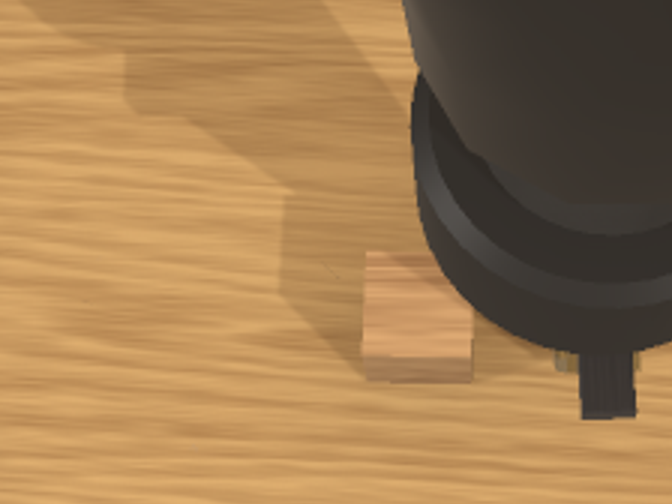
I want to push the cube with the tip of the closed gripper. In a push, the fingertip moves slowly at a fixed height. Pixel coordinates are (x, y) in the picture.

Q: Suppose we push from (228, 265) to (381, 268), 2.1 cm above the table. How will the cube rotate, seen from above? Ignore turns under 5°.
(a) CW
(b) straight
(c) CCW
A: a
